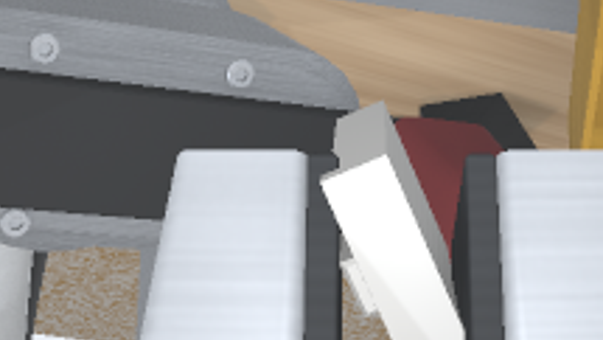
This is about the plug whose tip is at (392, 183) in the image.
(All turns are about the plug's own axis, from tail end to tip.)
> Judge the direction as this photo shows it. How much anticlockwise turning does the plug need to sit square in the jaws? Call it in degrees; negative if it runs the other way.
-23
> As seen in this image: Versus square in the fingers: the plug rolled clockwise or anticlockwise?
anticlockwise
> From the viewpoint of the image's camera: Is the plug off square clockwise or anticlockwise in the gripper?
anticlockwise
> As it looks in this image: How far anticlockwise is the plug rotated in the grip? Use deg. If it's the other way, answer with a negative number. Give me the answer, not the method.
23
